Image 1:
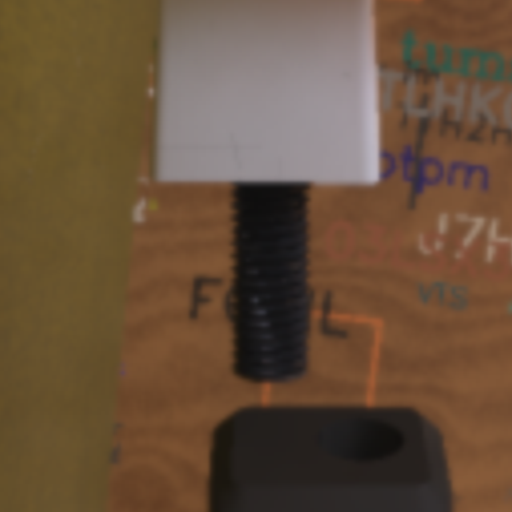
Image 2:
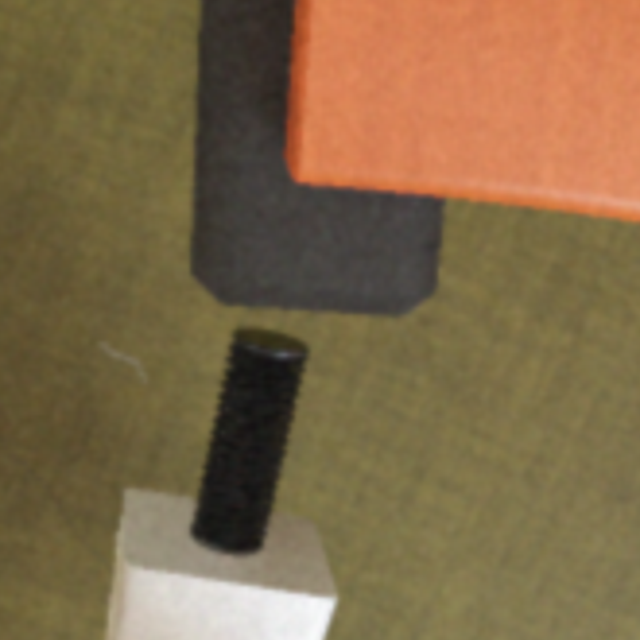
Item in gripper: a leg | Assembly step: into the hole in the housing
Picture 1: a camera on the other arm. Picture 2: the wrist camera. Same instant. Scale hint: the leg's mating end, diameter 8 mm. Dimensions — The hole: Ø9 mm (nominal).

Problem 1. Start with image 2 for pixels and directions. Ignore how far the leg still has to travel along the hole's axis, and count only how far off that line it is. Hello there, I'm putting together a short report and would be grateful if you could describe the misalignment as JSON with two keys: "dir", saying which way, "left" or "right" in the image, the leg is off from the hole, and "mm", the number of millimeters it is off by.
{"dir": "left", "mm": 2.2}
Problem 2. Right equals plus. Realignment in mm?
2.2 mm
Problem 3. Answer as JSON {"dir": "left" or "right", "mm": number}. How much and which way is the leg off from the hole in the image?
{"dir": "left", "mm": 2.2}
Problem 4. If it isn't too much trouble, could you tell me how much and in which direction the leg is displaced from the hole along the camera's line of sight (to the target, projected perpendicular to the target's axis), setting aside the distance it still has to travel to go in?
9.1 mm away from the camera
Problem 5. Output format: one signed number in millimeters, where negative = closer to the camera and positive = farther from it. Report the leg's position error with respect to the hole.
9.1
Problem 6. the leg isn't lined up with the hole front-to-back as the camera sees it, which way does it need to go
forward, toward the camera
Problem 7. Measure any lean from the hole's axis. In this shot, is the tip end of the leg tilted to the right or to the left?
It's tilted to the right.
